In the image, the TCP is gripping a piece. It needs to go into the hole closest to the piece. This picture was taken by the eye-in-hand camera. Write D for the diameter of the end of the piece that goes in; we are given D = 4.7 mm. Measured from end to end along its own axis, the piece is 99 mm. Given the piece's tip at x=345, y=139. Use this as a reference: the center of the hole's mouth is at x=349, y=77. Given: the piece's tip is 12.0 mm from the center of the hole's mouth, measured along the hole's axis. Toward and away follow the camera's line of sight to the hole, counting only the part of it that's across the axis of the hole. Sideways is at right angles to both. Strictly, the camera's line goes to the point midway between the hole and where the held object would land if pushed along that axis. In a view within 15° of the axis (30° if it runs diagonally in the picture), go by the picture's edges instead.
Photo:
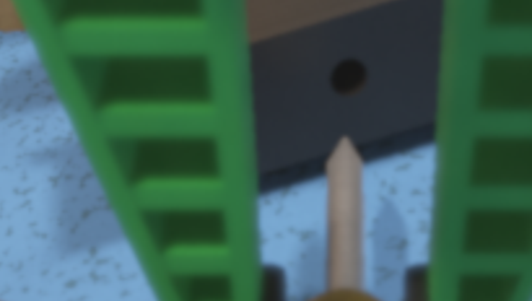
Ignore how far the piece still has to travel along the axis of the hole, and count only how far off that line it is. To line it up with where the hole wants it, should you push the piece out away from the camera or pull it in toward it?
Pull in
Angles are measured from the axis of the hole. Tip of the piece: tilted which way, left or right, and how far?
11.6° to the right
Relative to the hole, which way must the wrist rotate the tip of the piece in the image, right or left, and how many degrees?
Left, 11.6 degrees
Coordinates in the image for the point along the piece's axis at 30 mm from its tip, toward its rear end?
x=345, y=277
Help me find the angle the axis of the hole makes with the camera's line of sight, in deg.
27.2°
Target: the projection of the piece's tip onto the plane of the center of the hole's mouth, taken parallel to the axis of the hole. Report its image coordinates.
x=328, y=98
